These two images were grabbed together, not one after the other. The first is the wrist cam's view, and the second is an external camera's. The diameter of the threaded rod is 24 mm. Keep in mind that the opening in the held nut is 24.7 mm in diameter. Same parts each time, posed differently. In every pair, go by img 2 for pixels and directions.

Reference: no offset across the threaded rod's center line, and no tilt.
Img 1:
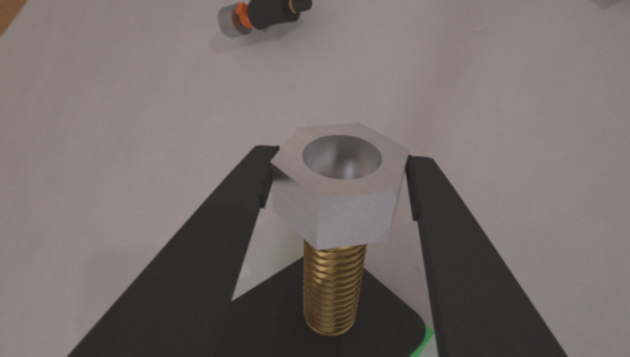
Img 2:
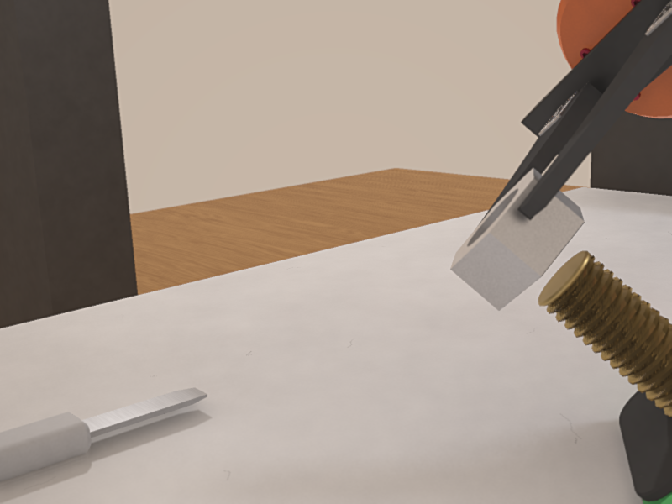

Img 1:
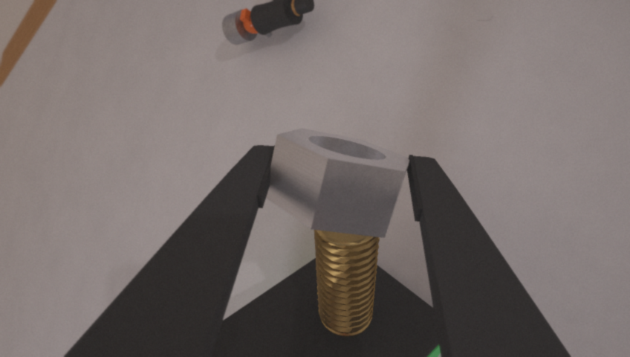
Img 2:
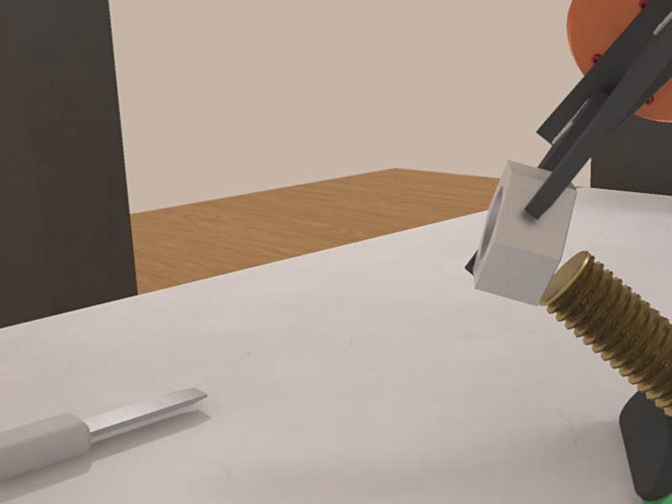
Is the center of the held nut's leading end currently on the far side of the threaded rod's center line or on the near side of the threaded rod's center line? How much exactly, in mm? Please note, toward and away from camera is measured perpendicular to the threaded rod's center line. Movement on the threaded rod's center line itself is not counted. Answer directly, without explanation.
near side, 1 mm
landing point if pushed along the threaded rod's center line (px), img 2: x=576, y=260
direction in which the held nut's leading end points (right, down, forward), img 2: [0.96, 0.27, -0.06]

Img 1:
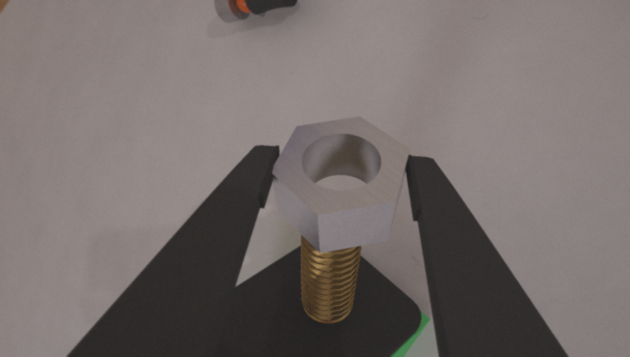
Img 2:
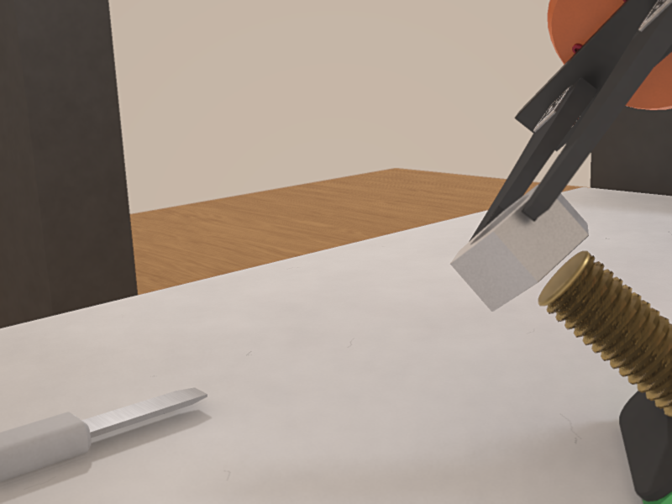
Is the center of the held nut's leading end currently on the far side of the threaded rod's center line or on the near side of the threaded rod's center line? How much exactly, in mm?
far side, 1 mm
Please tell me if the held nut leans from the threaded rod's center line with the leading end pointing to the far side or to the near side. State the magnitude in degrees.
near side, 2°
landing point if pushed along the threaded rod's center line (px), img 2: x=556, y=280
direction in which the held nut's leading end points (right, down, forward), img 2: [0.66, 0.75, -0.03]

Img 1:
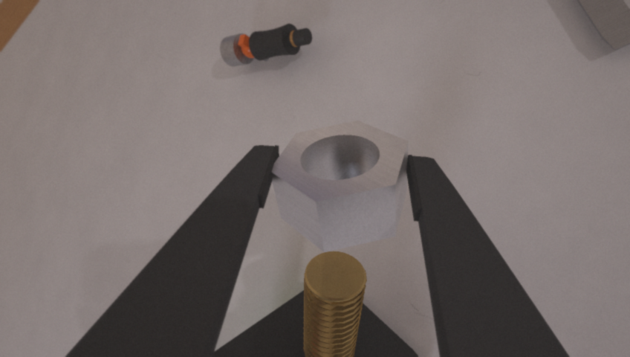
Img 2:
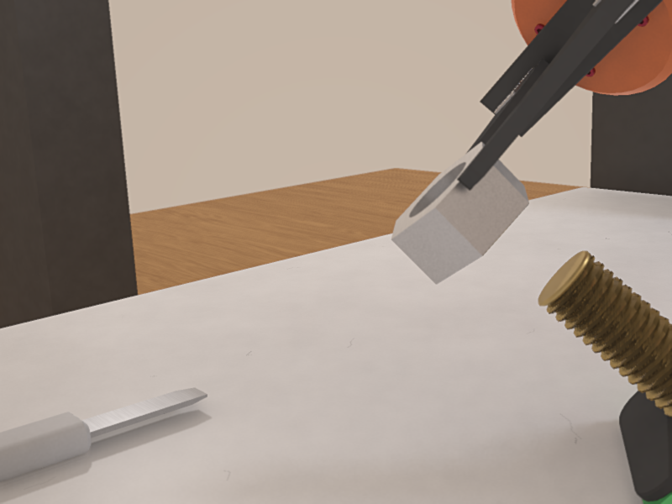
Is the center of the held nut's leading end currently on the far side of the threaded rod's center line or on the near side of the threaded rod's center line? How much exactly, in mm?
near side, 3 mm
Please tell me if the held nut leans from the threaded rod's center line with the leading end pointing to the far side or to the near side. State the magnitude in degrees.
far side, 7°
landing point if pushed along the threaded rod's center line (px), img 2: x=548, y=292
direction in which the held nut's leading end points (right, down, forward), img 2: [0.71, 0.70, 0.12]
